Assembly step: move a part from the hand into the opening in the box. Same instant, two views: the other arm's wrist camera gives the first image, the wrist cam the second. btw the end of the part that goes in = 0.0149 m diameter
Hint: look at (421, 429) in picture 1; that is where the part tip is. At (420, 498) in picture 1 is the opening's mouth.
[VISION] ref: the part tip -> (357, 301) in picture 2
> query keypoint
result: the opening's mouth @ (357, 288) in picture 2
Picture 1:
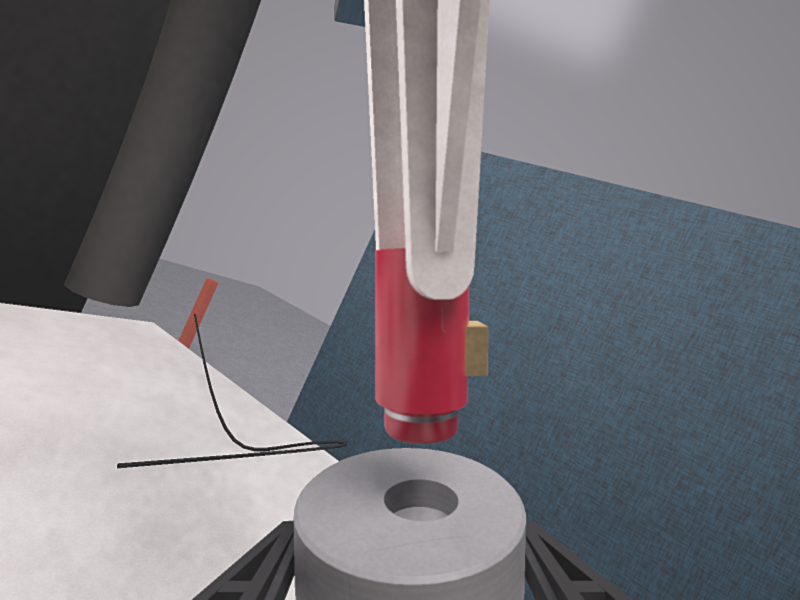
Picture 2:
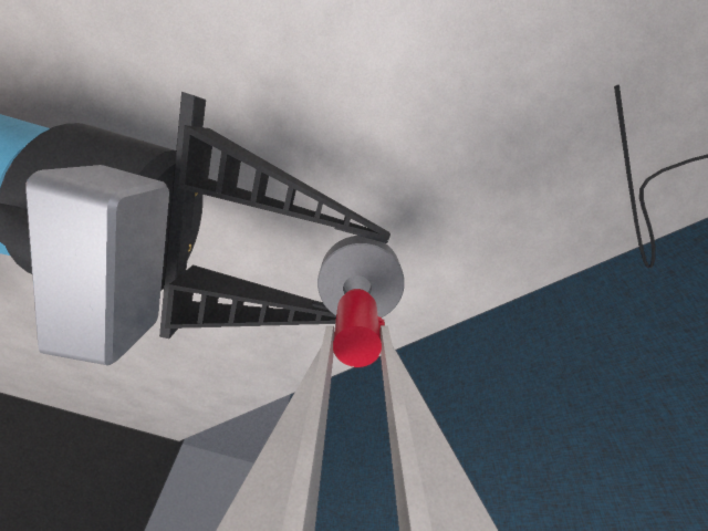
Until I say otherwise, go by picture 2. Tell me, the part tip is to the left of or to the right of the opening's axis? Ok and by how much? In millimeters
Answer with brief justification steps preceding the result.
Tip at (357, 301), opening at (357, 288)
Gap along the axis ≈ 14.5 mm
Pushed straight in, it lands at (357, 288)
Its miss has a component of 0.0 px to the right
Scale that way ≈ 1.87 px/mm
Offset = 0.0 / 1.87 = 0.0 mm
Answer: 0.0 mm
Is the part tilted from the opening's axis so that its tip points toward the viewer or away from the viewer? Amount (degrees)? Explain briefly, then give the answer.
If it were straight, the part would be seen about 28° from end-on
It's seen about 28° from end-on
Its tail end leans 28 - 28 = 0°
Answer: 0°
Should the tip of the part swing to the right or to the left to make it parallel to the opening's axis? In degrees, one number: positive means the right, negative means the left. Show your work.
Tip at (357, 301)
30 mm back along its center line: (357, 337)
If it were straight, that would be at (357, 337)
The difference has a component of 0.0 px to the right
At about 2.53 px/mm, that's 0.0 / 2.53 = 0.0 mm
Its tail end leans asin(0.0 / 30) = 0° that way
Answer: 0
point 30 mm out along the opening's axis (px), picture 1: (421, 353)
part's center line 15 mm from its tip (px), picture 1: (421, 355)
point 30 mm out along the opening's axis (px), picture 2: (357, 318)
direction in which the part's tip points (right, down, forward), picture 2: [0.01, -0.35, 0.94]
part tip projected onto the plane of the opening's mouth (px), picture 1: (420, 498)
